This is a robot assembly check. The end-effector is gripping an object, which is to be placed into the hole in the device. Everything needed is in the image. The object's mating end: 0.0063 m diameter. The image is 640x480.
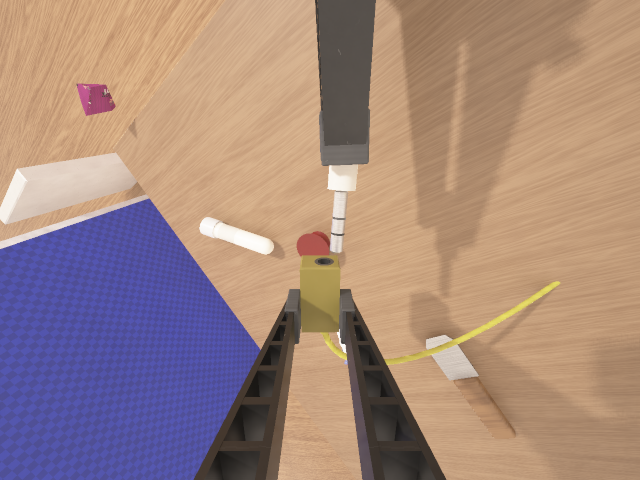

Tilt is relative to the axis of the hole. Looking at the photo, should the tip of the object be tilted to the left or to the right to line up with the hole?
To the right.

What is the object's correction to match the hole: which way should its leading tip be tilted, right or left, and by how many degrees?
Right, 4 degrees

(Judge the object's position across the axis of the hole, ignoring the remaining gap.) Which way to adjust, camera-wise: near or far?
Far.

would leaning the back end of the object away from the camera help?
no

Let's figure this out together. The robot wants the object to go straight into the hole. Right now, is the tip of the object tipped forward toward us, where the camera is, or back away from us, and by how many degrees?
Forward toward us, 5 degrees.

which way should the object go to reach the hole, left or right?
left

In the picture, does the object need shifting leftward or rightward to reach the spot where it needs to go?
It needs shifting leftward.
